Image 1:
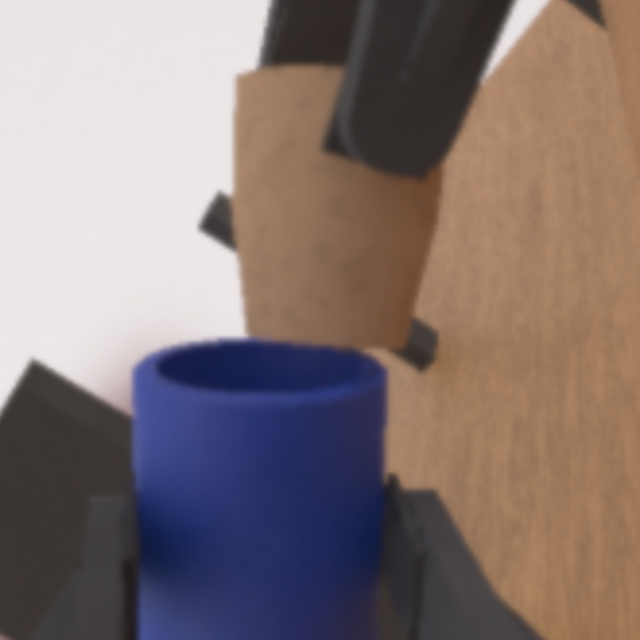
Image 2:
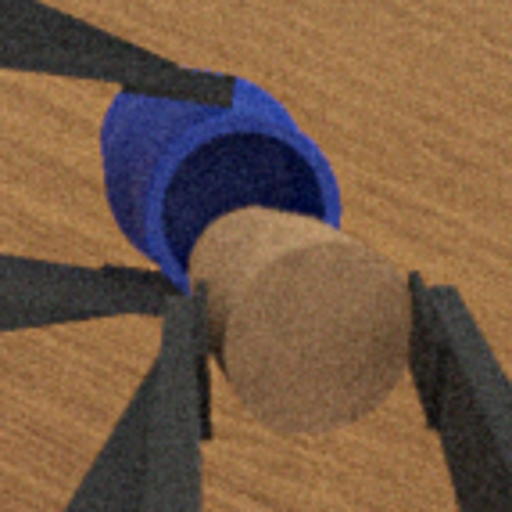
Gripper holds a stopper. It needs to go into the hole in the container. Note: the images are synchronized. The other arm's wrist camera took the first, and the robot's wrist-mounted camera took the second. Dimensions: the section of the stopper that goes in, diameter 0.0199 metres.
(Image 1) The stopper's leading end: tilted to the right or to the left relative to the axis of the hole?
Left

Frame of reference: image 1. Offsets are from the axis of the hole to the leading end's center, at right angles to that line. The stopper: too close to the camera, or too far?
Too far

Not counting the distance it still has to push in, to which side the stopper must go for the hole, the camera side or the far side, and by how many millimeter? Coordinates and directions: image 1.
To the camera side, 2.1 mm.

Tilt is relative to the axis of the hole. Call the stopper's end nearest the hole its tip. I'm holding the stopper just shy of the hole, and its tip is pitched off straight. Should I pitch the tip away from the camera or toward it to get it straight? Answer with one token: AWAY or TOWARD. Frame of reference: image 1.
AWAY

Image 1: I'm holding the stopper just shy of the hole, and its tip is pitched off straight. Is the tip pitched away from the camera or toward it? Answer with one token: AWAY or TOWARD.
TOWARD
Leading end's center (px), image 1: [324, 341]
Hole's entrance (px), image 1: [260, 365]
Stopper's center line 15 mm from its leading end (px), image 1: [336, 187]
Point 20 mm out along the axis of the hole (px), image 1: [260, 155]
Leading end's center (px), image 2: [249, 269]
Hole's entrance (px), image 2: [244, 214]
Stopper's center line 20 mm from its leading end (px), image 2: [306, 324]
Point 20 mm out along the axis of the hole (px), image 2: [270, 240]
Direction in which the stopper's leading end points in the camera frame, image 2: [-0.33, -0.32, 0.89]
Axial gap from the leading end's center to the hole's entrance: 1.9 mm
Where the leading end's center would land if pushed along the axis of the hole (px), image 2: [247, 266]
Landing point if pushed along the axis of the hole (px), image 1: [324, 360]

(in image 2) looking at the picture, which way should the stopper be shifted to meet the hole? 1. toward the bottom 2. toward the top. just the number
2
